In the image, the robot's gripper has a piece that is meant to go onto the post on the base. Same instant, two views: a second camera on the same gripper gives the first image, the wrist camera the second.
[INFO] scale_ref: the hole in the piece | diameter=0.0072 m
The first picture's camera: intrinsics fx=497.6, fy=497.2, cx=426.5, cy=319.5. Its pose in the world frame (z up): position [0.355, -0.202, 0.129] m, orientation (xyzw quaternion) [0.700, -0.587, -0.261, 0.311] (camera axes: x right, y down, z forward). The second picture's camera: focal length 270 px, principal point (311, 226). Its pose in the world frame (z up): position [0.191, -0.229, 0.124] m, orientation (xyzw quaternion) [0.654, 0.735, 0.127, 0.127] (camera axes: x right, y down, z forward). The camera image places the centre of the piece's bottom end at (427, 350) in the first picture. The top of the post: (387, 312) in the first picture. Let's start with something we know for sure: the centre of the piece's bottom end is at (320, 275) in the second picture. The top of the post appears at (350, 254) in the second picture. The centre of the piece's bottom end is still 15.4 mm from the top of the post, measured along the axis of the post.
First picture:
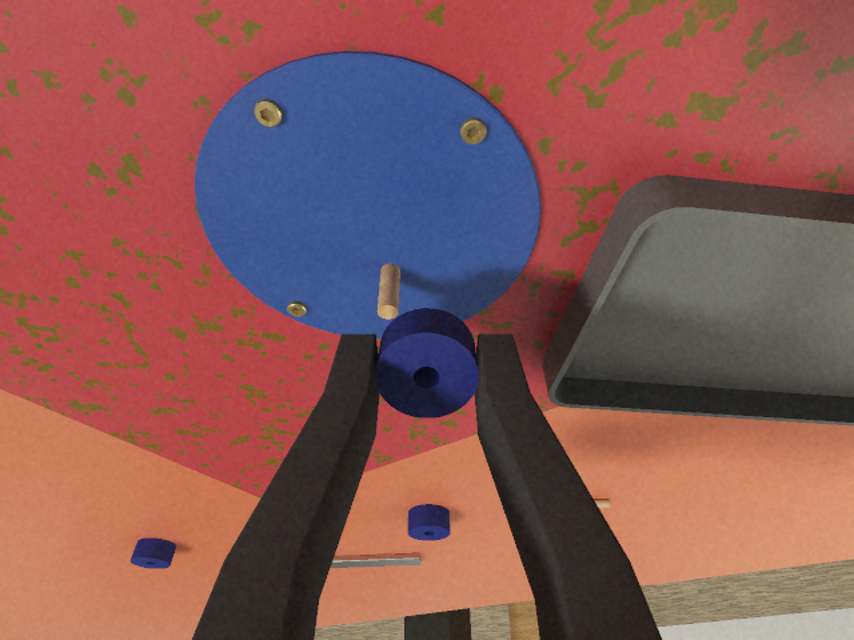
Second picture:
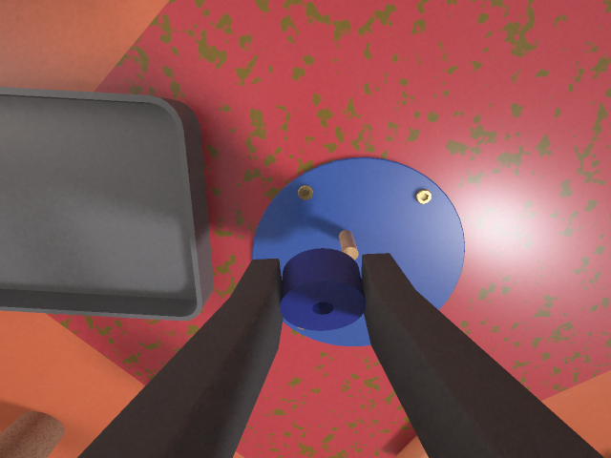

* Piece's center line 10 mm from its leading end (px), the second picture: (322, 298)
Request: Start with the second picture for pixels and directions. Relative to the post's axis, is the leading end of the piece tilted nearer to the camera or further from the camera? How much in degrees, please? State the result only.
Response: Nearer, 19.2°
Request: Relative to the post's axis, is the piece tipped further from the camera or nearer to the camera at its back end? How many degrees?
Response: Further, 19.2°
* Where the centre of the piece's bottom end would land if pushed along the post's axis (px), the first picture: (427, 311)
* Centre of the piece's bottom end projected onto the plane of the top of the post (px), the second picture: (320, 255)
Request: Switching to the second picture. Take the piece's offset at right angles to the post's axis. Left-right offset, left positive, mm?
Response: 12.6 mm
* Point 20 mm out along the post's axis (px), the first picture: (384, 362)
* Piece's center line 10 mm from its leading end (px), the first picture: (426, 369)
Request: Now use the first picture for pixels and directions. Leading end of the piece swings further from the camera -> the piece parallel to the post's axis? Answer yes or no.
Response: No
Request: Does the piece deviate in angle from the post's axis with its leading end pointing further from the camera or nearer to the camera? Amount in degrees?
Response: Further, 19.2°
